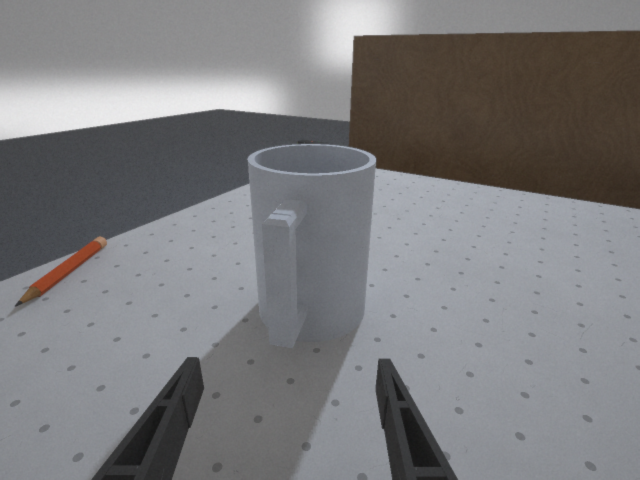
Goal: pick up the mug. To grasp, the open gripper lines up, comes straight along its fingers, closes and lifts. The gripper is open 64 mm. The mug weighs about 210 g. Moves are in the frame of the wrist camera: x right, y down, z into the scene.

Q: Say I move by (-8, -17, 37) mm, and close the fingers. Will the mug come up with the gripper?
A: No.
